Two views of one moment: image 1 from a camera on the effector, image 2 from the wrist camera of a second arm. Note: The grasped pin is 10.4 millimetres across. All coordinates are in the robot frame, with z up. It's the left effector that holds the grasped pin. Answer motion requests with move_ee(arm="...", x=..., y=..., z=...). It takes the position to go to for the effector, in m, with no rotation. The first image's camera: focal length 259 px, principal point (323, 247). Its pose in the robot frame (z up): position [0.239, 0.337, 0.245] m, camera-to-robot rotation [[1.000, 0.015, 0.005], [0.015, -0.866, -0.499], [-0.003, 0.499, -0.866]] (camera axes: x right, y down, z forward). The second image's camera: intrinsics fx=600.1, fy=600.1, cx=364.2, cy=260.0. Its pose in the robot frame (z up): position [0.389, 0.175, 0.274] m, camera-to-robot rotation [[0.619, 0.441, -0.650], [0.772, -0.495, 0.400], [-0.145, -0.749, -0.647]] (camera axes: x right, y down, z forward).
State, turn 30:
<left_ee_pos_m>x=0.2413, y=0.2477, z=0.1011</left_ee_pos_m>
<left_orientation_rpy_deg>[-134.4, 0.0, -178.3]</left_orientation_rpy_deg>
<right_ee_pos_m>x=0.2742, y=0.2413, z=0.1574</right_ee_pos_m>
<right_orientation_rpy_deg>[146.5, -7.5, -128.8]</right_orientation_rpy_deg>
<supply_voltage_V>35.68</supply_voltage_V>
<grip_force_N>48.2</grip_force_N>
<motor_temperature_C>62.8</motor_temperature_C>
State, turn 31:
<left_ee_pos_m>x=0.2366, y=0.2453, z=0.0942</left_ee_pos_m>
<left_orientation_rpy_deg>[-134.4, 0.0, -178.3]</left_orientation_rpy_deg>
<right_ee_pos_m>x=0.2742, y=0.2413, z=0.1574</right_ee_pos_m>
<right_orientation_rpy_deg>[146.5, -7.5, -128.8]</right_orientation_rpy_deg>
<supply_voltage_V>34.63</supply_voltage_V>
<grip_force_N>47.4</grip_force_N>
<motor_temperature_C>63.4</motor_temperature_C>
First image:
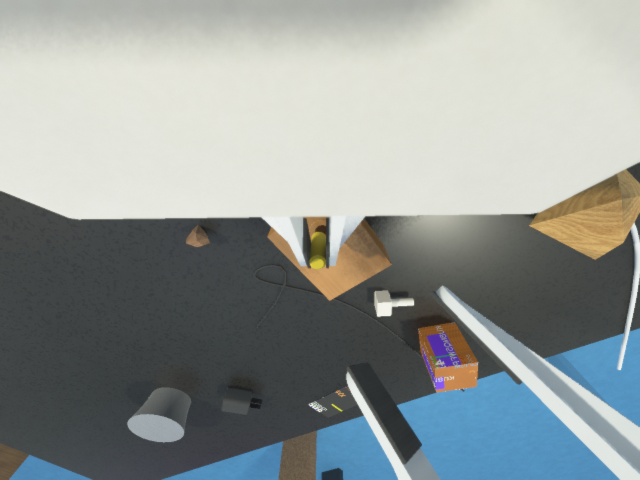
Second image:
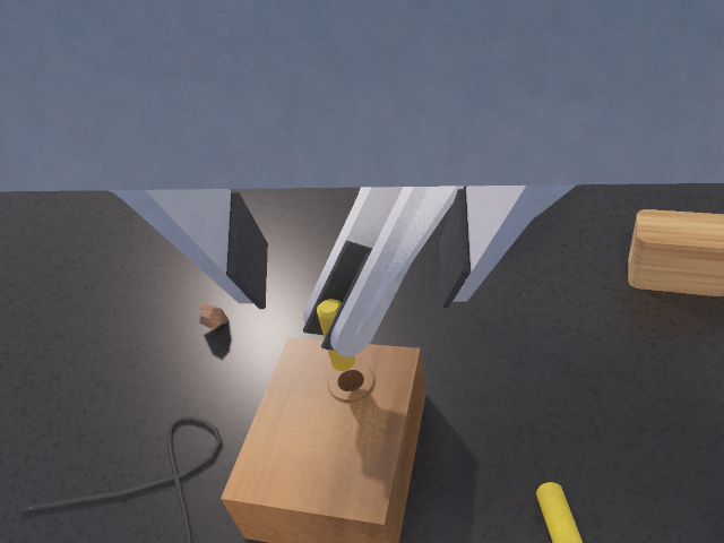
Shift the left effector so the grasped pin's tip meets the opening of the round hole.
move_ee(arm="left", x=0.2392, y=0.2450, z=0.0851)
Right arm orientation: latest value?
[146.5, -7.5, -128.8]
